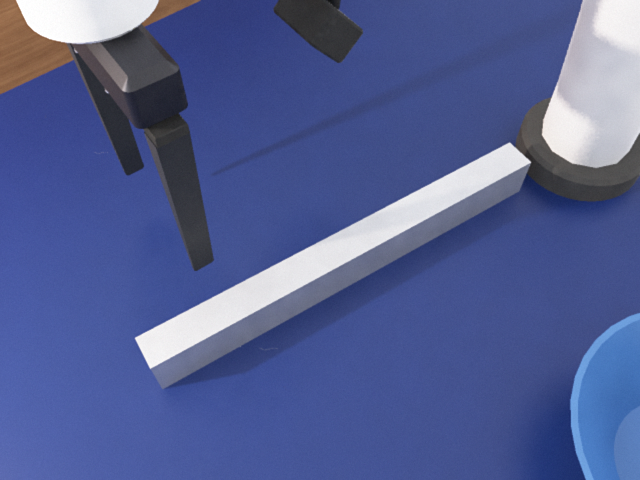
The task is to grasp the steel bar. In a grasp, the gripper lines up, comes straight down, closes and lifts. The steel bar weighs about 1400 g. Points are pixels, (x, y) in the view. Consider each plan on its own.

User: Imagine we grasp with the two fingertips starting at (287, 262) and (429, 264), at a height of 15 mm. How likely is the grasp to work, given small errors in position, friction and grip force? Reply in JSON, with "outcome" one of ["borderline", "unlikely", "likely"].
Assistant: {"outcome": "unlikely"}

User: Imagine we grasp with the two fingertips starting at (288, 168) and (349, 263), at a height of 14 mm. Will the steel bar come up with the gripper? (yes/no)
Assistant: no

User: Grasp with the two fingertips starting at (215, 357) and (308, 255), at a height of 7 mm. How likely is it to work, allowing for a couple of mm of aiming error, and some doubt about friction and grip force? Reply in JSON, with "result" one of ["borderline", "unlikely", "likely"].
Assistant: {"result": "unlikely"}

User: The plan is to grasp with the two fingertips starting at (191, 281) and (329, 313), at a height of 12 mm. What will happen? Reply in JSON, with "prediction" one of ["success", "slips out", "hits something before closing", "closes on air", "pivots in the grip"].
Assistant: {"prediction": "pivots in the grip"}

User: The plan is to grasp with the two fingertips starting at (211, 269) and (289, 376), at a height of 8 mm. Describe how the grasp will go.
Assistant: It swings in the fingers, since they grip too far from its center of mass.

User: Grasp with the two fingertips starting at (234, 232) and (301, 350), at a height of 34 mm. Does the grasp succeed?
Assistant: No

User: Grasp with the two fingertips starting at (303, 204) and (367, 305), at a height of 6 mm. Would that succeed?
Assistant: Yes.

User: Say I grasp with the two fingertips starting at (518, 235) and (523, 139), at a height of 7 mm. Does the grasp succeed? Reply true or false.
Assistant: false

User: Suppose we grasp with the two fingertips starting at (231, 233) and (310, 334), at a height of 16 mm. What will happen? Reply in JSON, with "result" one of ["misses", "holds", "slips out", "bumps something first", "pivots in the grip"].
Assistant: {"result": "pivots in the grip"}

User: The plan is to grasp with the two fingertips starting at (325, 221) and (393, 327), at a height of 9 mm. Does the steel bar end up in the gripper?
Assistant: Yes.

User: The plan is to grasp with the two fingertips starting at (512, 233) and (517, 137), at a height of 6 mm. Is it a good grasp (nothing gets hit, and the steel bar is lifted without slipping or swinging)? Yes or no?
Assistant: No
